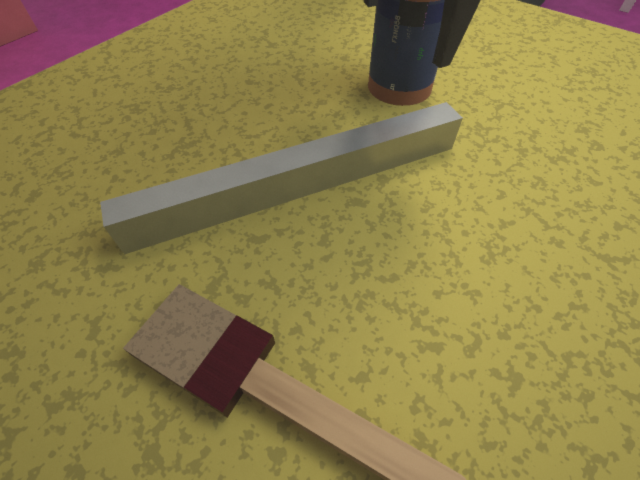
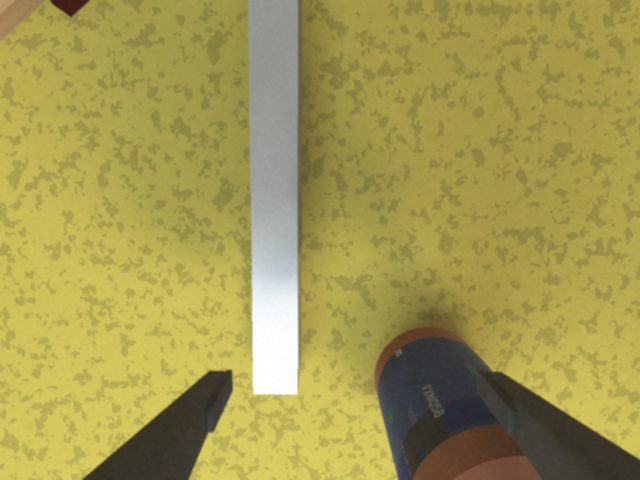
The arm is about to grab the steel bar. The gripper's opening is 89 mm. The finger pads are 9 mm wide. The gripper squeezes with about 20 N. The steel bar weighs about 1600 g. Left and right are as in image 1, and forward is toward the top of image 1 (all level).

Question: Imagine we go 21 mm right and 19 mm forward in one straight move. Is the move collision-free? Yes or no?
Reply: No
